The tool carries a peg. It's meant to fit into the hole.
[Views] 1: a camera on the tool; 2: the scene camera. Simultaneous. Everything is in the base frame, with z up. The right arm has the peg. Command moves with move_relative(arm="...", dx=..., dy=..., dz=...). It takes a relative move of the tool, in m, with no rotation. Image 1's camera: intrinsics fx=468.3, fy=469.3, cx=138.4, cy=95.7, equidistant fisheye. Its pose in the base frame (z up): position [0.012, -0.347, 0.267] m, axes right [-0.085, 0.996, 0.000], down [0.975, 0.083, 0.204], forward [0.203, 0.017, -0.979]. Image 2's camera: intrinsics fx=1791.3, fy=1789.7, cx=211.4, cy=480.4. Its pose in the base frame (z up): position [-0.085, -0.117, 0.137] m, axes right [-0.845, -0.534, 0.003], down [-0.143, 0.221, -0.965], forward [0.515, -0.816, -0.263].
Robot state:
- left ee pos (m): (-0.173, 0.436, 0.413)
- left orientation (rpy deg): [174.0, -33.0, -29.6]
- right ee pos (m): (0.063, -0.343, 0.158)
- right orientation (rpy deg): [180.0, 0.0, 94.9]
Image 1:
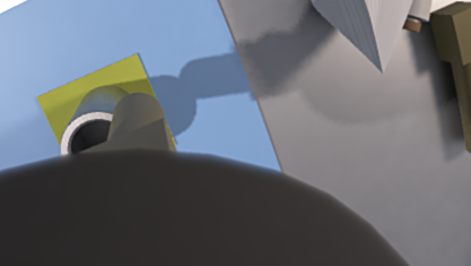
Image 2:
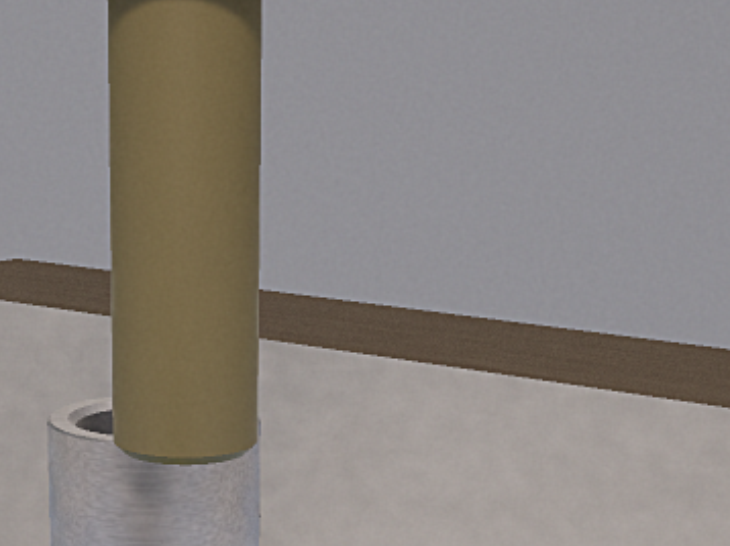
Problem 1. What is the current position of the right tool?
(0.063, -0.343, 0.158)

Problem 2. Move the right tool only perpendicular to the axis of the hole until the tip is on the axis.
move_relative(arm="right", dx=0.017, dy=-0.016, dz=0.000)

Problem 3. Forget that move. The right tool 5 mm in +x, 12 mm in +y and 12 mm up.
move_relative(arm="right", dx=0.005, dy=0.012, dz=0.012)
